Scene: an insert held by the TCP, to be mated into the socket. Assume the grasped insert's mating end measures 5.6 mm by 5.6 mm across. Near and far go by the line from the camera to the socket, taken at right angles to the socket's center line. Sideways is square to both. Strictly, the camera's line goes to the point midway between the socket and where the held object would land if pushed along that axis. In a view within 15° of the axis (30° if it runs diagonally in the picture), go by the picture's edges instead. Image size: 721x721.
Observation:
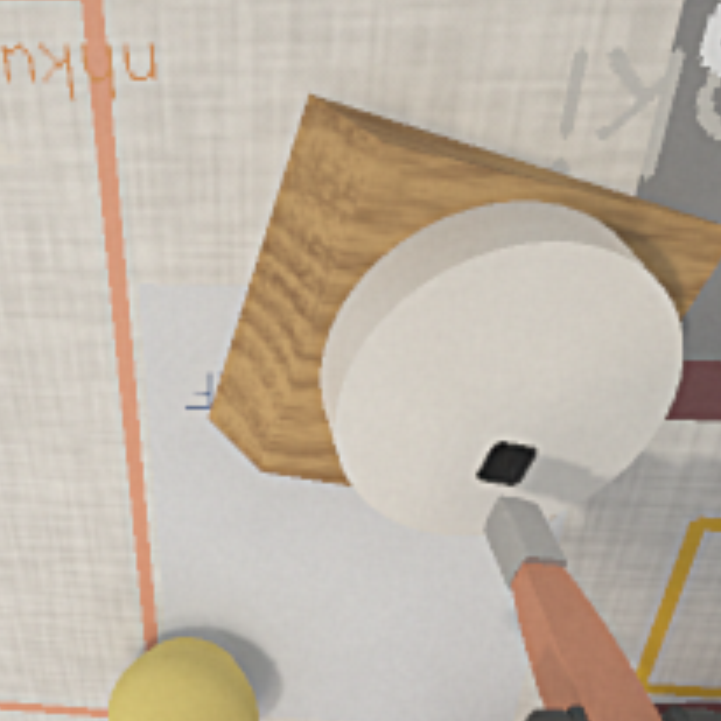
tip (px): (505, 507)
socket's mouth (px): (506, 464)
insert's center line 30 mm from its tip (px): (592, 696)
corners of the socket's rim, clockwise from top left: (496, 441), (539, 449), (517, 486), (475, 479)
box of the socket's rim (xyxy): [475, 441, 539, 486]
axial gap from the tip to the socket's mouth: 10.2 mm
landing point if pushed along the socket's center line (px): (482, 458)
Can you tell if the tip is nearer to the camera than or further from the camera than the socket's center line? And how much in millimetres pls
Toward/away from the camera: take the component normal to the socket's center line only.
nearer, 2.8 mm
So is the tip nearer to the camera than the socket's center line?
yes
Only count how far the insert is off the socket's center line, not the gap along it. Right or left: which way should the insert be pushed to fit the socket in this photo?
It should be pushed to the right.
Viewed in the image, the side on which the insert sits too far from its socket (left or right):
Left
